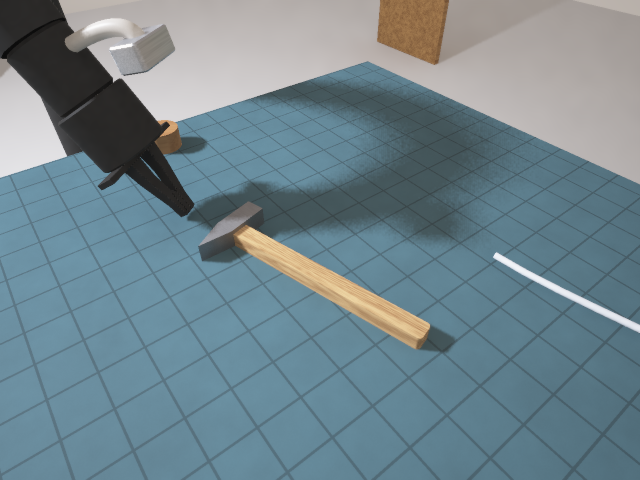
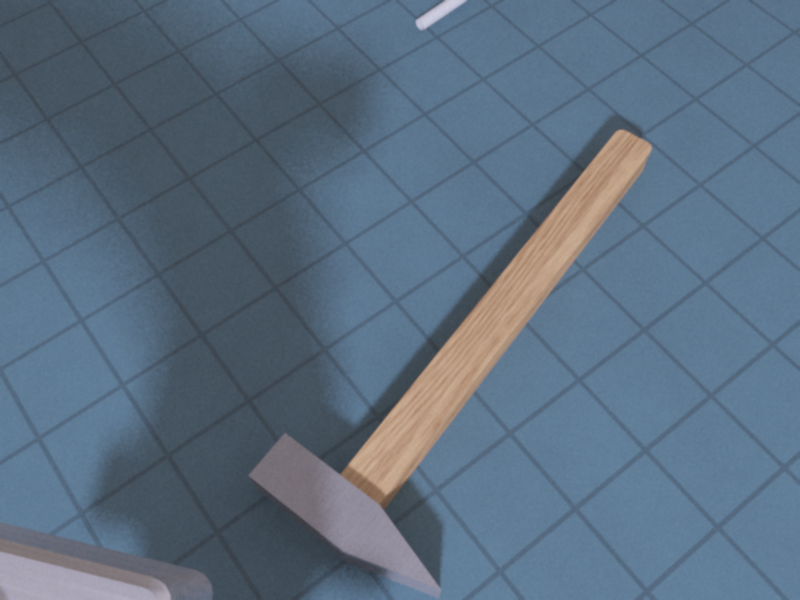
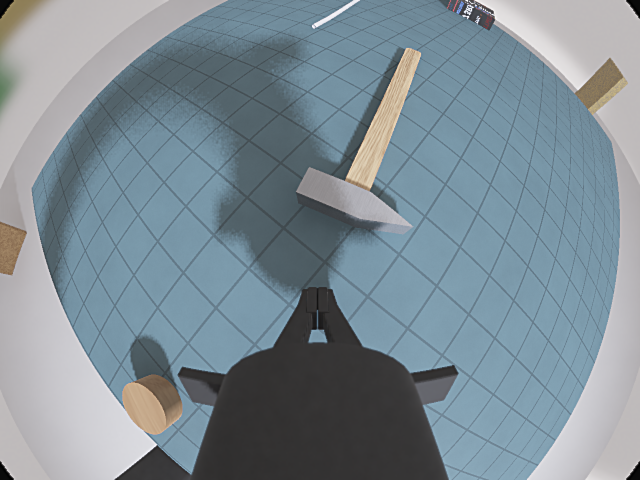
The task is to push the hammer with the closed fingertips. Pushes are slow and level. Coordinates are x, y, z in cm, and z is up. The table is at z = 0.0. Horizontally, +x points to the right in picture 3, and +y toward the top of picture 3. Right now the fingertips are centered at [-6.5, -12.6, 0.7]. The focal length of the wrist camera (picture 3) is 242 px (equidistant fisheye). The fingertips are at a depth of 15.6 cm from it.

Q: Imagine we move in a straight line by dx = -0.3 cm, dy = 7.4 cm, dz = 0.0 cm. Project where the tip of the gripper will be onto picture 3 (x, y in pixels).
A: [313, 191]

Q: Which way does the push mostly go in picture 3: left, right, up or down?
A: up

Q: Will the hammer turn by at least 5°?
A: Yes
